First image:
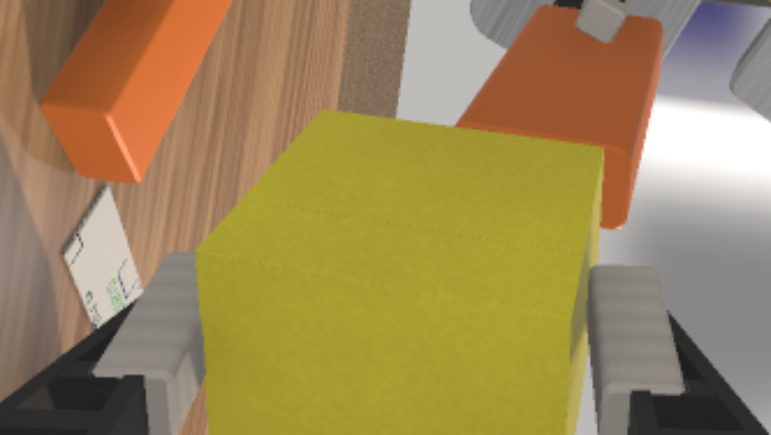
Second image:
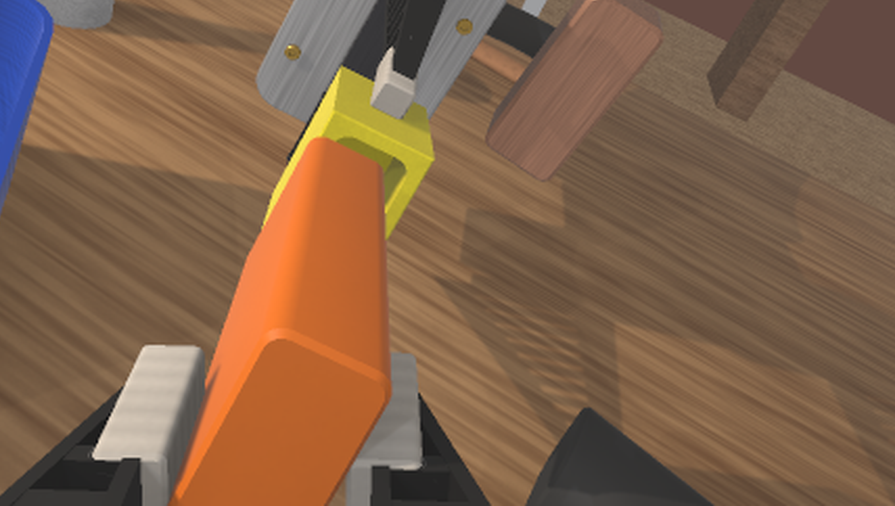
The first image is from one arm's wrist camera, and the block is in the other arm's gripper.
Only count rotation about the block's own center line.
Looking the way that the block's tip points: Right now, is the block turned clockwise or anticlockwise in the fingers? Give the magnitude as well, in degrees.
clockwise, 25.9°
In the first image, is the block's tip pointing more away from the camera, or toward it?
toward
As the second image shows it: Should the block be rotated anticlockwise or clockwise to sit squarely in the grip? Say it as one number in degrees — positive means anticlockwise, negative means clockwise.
25.9
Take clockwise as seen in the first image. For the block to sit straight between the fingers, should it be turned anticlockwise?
no
